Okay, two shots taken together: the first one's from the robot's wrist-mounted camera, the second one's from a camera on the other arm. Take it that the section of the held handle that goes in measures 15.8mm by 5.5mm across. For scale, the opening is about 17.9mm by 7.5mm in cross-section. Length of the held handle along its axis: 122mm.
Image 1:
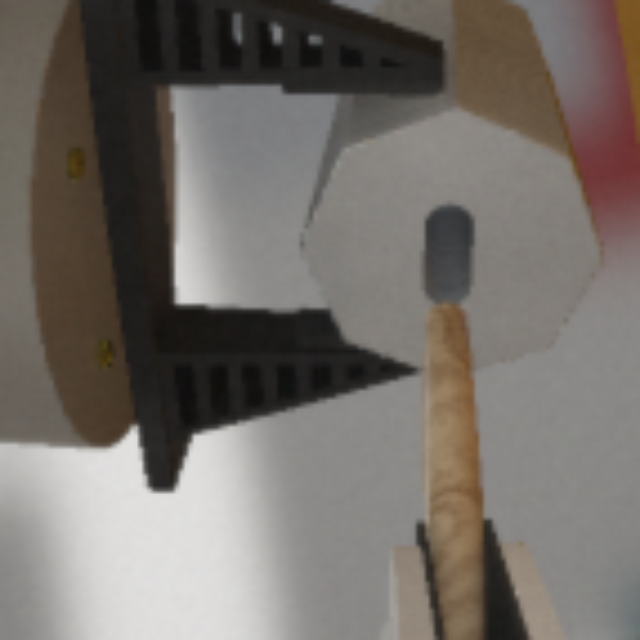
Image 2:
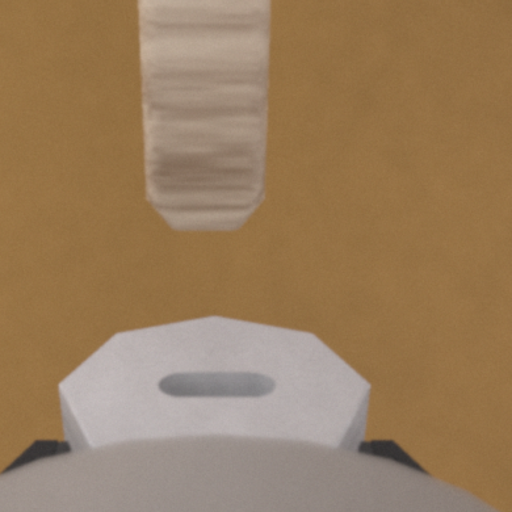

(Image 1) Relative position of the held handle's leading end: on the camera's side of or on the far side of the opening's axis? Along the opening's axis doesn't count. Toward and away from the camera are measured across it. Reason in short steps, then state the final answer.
Image 1: leading end at (444, 338), opening at (448, 256)
Image 2: leading end at (205, 226), opening at (217, 384)
Let g be the gap along the axis, d the offset away from image 1's camera, and s the offset to the right in image 1
s ≈ -0.6 mm
In image 1 it looks 10.7 mm out along the axis: 0.48 g + 0.88 d = 10.7
In image 2 it looks 21.5 mm out along the axis: 0.87 g + 0.02 d + 0.5 s = 21.5
Solving: g = 25.1 mm, d = -1.5 mm
Answer: Camera's side
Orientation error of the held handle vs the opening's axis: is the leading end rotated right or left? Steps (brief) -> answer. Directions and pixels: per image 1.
Leading end at (444, 338)
50 mm back along its center line: (455, 630)
If it were straight, that would be at (438, 630)
The difference has a component of 17.1 px right
At about 10.67 px/mm, that's 17.1 / 10.67 = 1.6 mm
Its rear end leans asin(1.6 / 50) = 2° that way, so its leading end points left
Answer: Left
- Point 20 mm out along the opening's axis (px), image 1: (448, 327)
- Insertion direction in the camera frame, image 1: [0.11, -0.50, 0.86]
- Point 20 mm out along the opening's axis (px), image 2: (217, 260)
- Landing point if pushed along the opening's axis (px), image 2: (206, 386)
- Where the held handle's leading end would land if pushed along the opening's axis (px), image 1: (444, 247)
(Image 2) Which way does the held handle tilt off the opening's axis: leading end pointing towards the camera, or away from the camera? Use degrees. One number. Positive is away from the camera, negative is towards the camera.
-2
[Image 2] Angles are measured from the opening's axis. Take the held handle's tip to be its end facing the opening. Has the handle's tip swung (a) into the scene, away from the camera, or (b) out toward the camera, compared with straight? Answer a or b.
b
